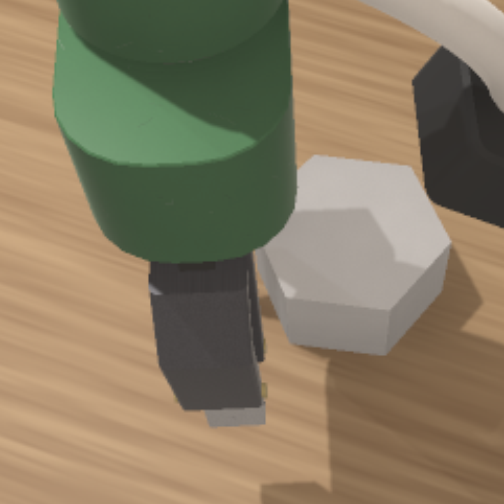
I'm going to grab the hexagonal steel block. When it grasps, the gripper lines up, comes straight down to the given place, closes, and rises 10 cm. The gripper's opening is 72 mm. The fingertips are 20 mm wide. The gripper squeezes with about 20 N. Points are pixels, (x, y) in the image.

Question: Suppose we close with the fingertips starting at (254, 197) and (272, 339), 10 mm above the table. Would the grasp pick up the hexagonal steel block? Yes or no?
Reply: No
